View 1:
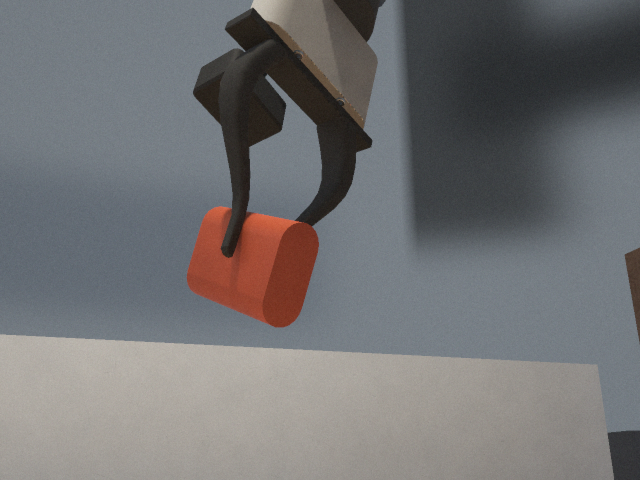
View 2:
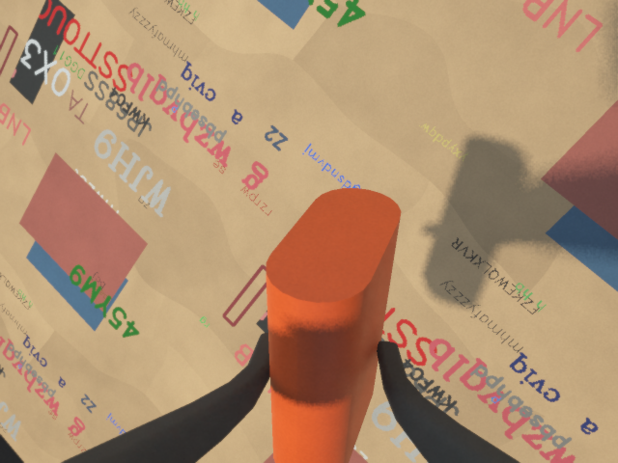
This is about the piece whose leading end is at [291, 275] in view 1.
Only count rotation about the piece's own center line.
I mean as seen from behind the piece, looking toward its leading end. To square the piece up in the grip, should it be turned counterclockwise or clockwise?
Counterclockwise
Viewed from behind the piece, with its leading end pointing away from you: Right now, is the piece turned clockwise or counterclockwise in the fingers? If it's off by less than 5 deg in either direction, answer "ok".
Clockwise
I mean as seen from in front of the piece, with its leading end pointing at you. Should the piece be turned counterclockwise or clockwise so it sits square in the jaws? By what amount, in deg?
Clockwise, 18 deg
